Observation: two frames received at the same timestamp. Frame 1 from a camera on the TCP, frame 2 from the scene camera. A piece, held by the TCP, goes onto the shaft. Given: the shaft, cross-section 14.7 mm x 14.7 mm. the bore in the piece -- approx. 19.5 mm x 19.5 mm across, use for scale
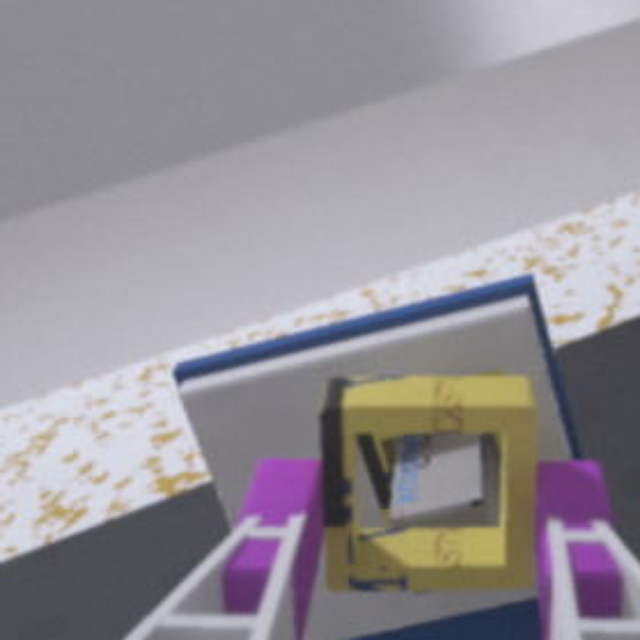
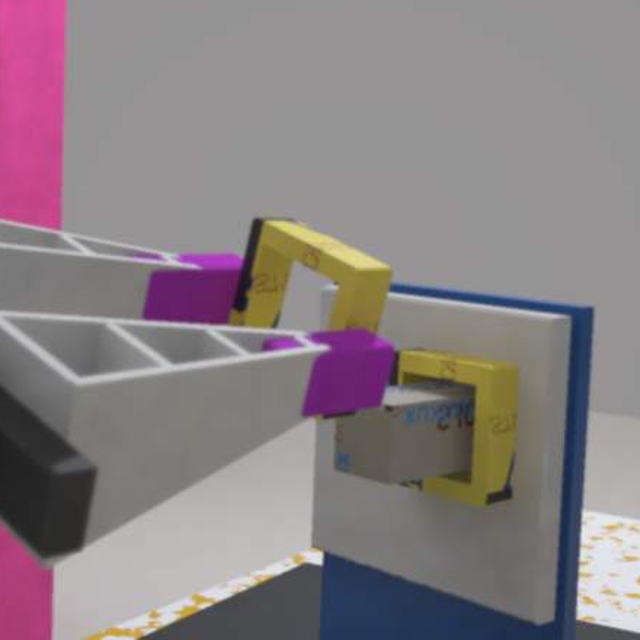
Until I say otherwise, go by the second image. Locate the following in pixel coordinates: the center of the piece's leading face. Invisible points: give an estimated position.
(321, 315)
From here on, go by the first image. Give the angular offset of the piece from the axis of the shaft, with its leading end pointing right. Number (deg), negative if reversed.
-1
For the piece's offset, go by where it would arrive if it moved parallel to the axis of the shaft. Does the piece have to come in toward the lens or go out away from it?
out
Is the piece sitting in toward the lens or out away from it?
in
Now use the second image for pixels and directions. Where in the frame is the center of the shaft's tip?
(362, 438)
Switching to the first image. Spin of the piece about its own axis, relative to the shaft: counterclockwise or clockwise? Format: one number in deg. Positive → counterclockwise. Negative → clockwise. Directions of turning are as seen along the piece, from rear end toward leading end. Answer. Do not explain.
-16
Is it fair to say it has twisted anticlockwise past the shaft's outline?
No
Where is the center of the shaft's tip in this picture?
(448, 547)
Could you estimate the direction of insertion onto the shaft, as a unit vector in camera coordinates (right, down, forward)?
[0.00, -0.33, 0.95]
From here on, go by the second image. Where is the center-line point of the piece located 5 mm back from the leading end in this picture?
(300, 316)
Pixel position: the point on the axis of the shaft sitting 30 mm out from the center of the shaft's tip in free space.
(237, 458)
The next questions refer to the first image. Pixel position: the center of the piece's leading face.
(429, 466)
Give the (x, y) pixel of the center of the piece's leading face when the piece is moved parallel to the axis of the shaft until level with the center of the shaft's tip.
(432, 408)
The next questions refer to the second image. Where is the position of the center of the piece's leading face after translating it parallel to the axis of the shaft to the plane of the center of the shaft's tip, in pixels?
(384, 311)
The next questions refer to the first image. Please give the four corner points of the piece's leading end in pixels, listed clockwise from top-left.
(325, 376), (532, 374), (527, 551), (331, 552)
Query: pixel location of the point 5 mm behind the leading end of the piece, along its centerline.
(429, 486)
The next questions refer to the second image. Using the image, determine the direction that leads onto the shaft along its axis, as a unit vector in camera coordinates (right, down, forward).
[0.71, -0.03, 0.70]
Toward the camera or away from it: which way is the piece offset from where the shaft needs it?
Toward
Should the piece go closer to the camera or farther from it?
Farther
